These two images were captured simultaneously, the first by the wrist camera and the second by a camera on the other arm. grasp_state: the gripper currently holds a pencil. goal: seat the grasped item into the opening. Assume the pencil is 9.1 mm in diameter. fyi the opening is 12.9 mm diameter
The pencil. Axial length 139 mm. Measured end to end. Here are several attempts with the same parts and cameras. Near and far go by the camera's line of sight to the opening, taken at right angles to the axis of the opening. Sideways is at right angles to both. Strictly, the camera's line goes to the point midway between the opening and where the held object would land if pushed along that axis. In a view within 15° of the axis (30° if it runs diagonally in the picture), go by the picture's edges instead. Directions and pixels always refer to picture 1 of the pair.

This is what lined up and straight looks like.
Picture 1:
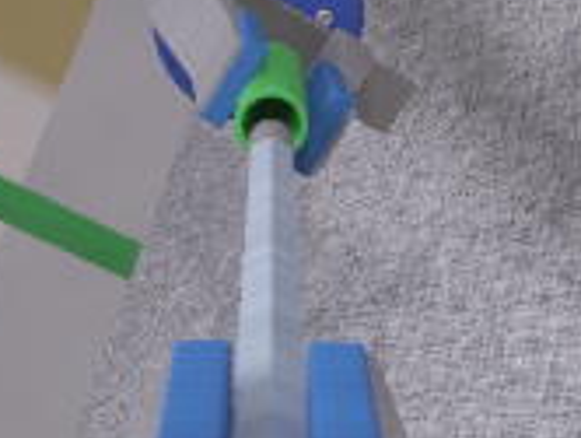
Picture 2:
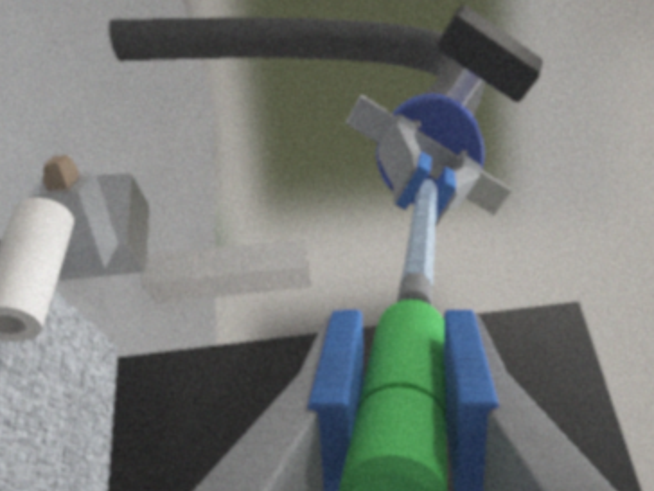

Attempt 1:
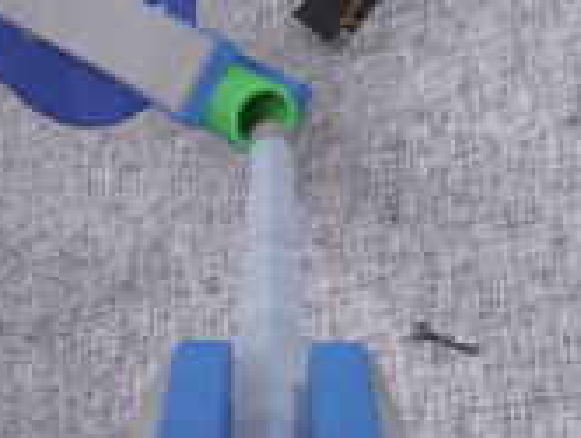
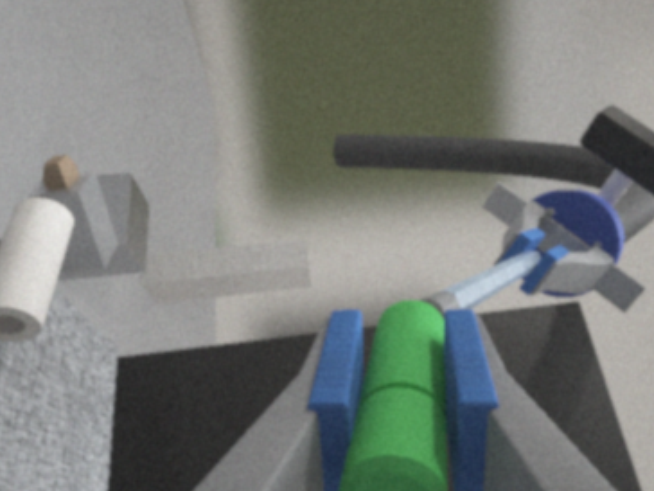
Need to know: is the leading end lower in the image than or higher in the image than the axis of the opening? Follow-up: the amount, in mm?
Lower, 3 mm

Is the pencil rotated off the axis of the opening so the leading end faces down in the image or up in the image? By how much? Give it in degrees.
Up, 13.3°

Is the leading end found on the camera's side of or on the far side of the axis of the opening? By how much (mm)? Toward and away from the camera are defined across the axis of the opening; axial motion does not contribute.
Camera's side, 3 mm
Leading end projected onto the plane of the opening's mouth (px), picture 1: [245, 125]
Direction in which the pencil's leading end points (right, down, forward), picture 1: [-0.01, -0.39, 0.92]
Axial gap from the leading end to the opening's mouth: 13 mm

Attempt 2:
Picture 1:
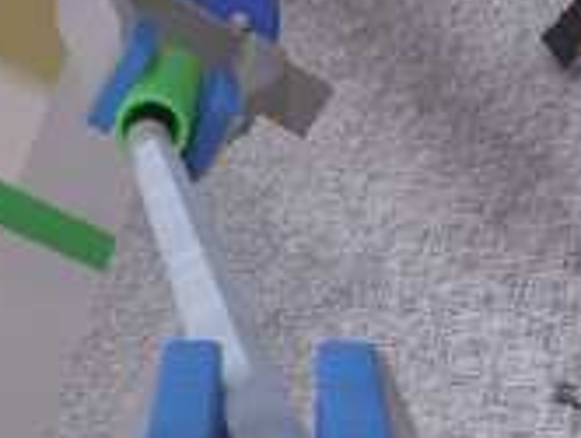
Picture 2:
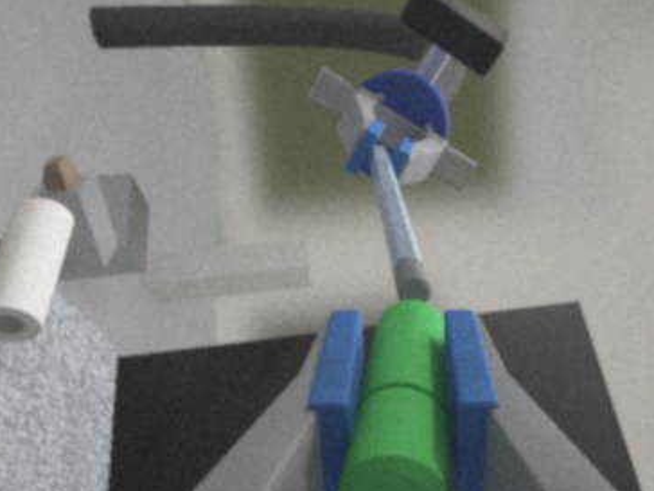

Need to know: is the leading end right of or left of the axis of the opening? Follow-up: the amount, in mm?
0 mm

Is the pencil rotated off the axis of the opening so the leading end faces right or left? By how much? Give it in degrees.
Left, 11.3°

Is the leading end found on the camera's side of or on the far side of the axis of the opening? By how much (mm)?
Camera's side, 2 mm
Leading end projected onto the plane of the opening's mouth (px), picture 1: [155, 121]
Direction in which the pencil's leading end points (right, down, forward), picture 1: [-0.22, -0.39, 0.89]
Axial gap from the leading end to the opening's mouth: 15 mm

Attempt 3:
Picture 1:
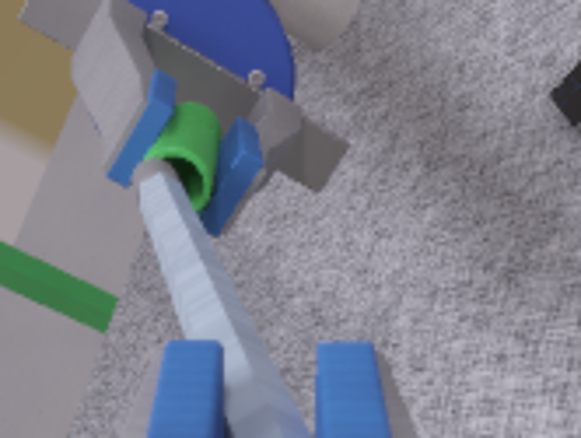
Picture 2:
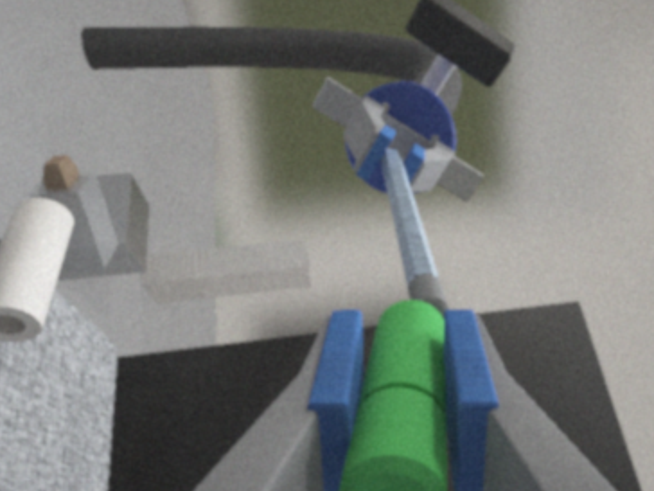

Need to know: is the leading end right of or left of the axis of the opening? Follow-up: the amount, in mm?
Left, 4 mm

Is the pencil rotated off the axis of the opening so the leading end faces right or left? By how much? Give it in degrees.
Left, 10.5°

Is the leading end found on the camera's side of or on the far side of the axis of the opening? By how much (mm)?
Camera's side, 2 mm
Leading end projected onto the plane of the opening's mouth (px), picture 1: [156, 170]
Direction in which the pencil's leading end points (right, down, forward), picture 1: [-0.21, -0.32, 0.92]
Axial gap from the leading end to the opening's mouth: 6 mm

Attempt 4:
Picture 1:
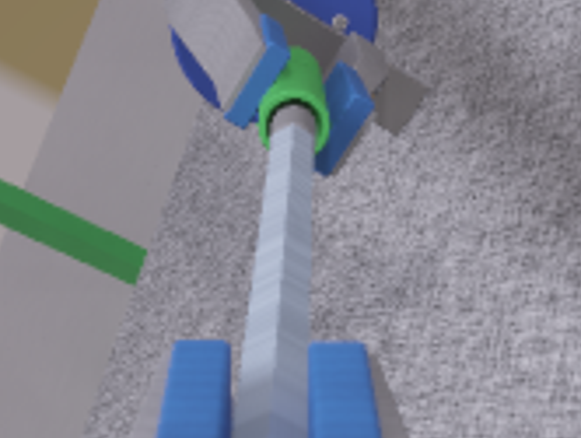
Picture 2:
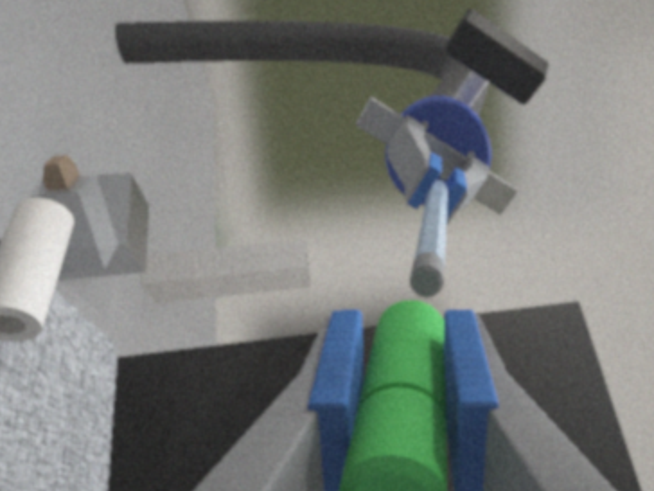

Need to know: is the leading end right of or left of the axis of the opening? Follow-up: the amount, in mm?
0 mm

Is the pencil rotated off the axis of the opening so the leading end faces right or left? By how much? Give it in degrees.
Right, 2.3°

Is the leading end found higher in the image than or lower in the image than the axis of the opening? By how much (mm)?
Higher, 5 mm
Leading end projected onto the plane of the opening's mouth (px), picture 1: [292, 104]
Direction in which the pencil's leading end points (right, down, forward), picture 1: [0.03, -0.42, 0.91]
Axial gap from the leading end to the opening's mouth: 19 mm
